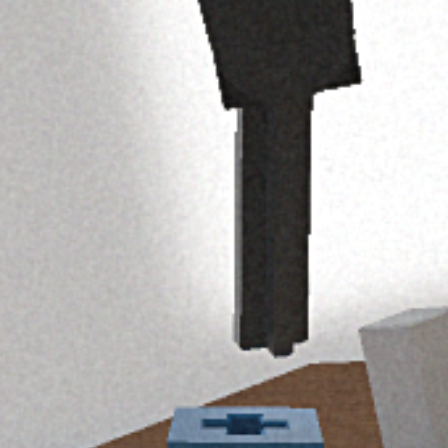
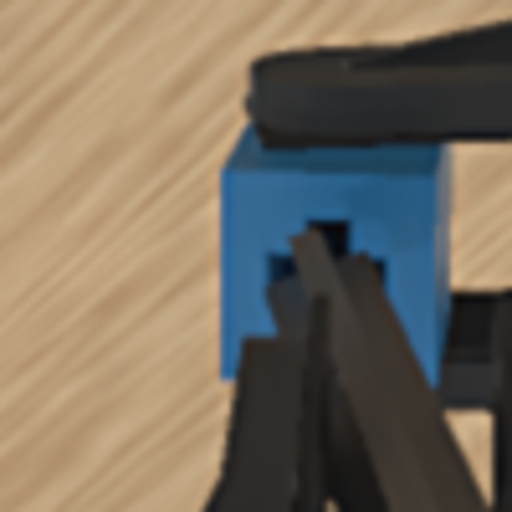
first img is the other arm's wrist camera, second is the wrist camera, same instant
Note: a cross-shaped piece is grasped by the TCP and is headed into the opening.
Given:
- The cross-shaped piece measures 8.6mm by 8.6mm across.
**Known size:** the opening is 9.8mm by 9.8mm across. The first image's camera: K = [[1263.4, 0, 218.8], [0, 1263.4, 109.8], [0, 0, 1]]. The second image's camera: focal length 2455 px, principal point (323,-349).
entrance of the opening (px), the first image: (245,423)
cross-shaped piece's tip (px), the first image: (270,344)
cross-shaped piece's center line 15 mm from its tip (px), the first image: (272,225)
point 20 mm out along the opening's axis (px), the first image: (245,257)
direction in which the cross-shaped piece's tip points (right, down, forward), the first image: [0.00, 0.98, 0.22]
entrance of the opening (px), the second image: (327,280)
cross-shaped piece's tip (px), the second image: (318,280)
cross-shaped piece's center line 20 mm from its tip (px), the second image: (353,369)
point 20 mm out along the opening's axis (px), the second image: (299,365)
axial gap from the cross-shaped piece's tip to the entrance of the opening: 9.6 mm
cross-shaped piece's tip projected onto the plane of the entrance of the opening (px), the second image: (331,243)
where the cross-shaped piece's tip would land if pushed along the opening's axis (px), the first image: (270,424)
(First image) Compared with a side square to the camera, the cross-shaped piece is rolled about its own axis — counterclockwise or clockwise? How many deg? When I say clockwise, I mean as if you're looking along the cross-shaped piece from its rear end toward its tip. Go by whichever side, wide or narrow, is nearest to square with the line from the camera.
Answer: 20 degrees counterclockwise
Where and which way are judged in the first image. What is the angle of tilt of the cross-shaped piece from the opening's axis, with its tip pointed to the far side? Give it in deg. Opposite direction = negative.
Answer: 13
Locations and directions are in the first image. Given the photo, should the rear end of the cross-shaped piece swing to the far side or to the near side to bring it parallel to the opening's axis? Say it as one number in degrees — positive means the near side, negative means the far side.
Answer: -13
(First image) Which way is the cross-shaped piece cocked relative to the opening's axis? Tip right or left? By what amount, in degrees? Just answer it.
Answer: 0 degrees
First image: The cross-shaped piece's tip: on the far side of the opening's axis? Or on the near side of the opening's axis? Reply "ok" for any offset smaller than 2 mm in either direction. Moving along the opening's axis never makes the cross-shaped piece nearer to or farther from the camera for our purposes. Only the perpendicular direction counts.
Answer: ok
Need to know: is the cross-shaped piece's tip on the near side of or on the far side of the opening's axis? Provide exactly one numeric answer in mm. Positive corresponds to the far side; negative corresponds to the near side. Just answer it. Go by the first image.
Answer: -0.3
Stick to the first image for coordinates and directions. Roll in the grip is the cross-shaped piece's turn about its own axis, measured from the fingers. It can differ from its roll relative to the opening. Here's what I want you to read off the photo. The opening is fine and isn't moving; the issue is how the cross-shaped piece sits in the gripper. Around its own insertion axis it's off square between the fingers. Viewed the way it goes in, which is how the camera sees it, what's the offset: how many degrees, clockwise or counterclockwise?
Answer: 18 degrees counterclockwise
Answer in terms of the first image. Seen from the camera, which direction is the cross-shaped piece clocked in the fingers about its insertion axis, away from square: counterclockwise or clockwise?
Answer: counterclockwise
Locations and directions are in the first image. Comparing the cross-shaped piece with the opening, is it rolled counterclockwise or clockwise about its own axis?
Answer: counterclockwise
